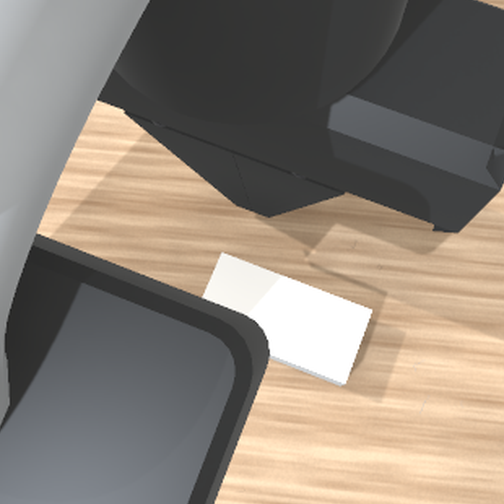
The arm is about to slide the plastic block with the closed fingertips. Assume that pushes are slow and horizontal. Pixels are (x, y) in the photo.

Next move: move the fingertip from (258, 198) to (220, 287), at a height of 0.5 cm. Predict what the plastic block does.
It slides, and turns counterclockwise by about 25° (seen from above).
